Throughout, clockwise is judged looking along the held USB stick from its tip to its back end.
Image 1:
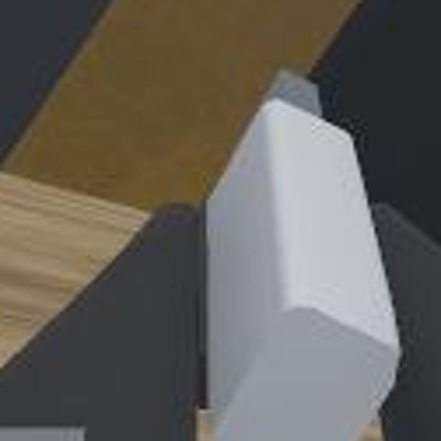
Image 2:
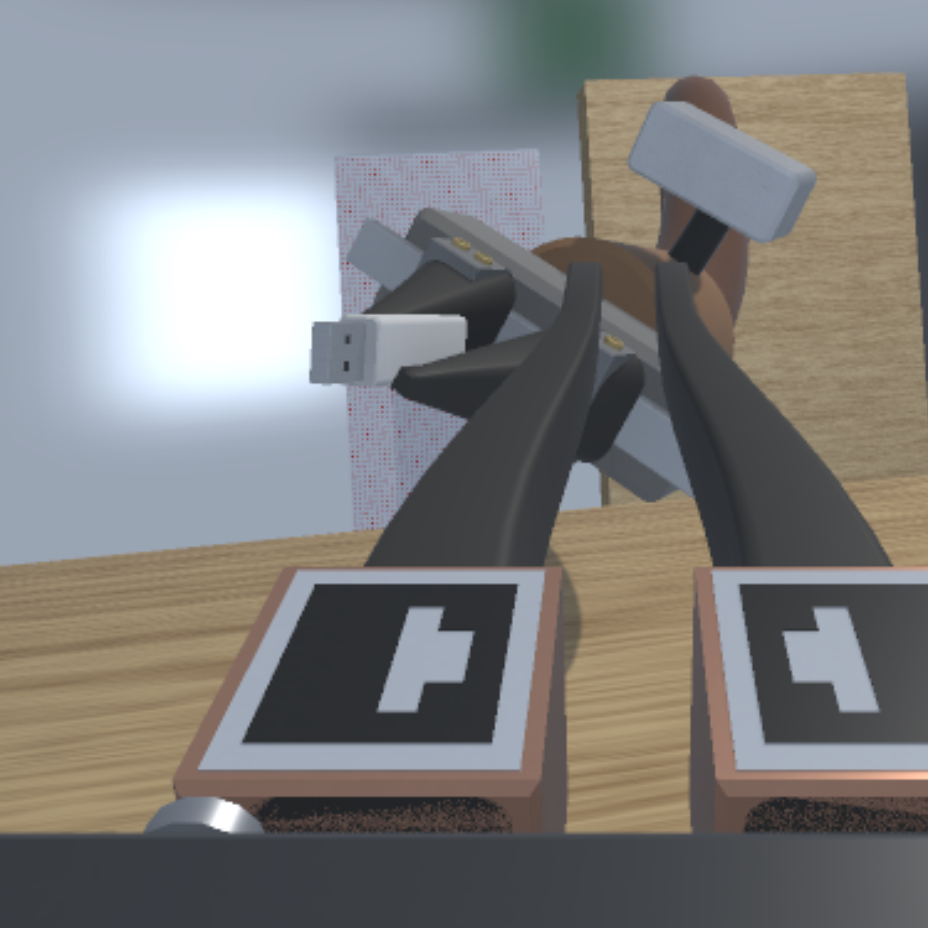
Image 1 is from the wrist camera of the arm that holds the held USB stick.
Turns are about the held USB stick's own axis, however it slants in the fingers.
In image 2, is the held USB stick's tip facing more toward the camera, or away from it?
Toward
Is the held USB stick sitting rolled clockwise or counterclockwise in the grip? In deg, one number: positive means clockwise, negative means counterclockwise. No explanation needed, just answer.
-28
